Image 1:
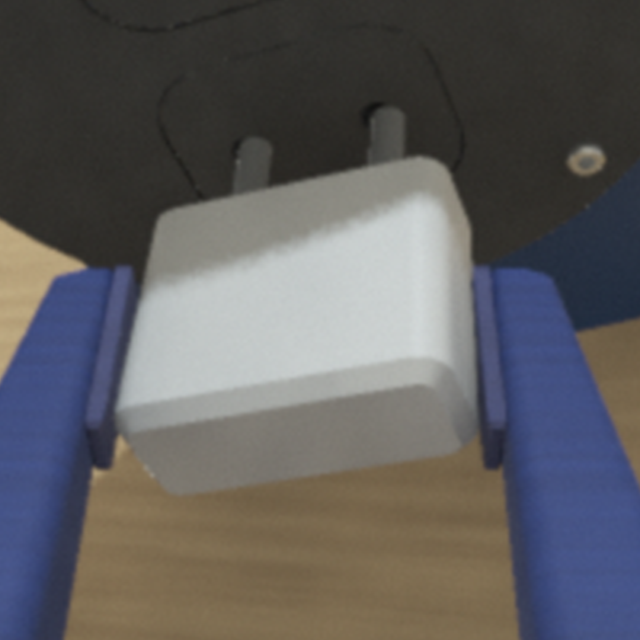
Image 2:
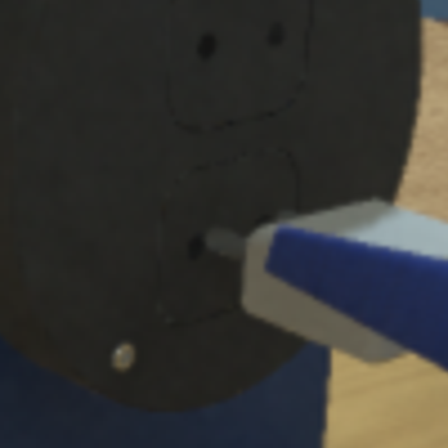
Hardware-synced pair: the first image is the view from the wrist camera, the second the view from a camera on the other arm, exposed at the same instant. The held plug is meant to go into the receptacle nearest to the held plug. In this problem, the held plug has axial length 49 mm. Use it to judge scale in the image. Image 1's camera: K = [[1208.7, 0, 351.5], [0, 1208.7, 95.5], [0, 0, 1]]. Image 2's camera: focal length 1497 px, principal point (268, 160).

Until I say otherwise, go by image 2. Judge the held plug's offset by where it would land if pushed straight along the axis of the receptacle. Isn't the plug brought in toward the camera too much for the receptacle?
No
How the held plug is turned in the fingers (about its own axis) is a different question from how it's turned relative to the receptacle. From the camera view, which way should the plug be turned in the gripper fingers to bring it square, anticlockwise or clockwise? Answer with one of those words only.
clockwise
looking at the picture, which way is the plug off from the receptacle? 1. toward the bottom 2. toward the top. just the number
2
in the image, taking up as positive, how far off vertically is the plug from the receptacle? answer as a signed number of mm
+2.4 mm
